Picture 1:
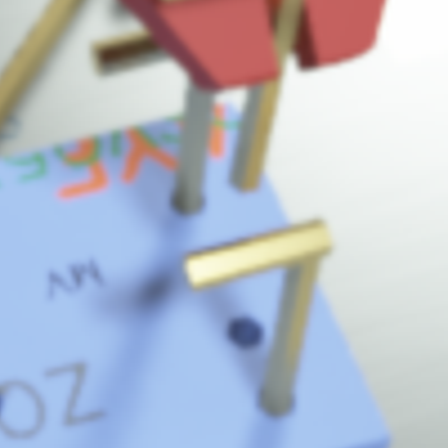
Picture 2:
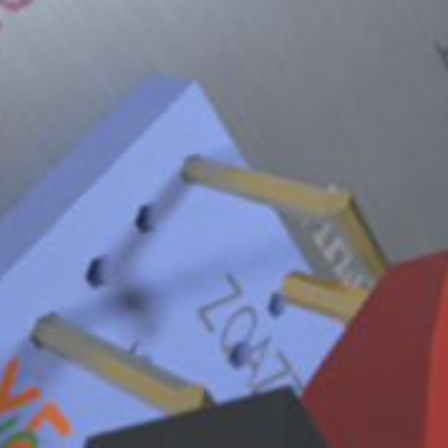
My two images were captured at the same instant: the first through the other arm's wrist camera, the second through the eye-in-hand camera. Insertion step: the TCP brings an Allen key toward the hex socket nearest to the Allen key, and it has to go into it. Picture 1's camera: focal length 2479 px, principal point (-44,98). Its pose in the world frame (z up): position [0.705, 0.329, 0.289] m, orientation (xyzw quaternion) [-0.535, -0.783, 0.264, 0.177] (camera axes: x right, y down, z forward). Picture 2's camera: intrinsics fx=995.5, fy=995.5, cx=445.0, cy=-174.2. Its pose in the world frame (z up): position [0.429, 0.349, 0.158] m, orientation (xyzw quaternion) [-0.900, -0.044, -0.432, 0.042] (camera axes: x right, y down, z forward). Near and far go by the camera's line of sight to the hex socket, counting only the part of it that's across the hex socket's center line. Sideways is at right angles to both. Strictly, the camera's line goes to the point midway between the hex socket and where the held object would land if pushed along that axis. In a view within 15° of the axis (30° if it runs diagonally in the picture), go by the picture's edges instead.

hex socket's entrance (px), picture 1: (245,332)
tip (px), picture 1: (244,180)
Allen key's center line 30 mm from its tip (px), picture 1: (278,23)
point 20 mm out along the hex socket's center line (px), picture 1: (259,247)
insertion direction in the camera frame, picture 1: [0.01, 0.60, 0.80]
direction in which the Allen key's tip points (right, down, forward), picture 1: [-0.03, 0.60, 0.80]
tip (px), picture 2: (289,285)
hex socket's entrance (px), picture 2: (148,217)
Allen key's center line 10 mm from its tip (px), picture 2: (337,301)
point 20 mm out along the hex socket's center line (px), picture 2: (224,244)
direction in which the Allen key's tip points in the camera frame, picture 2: [-0.78, 0.07, 0.63]
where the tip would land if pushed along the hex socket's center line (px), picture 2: (151,235)
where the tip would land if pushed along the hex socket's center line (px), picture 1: (221,331)

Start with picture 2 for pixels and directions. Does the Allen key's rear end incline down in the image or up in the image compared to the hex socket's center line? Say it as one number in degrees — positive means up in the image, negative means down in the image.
2

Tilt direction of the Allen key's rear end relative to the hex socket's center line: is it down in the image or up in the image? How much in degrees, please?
up, 2 degrees

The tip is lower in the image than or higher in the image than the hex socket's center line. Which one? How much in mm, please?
lower, 2.3 mm

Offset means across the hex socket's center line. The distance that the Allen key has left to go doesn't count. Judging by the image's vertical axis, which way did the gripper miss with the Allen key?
Down

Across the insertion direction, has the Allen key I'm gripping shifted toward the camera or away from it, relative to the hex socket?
It has shifted away from the camera.
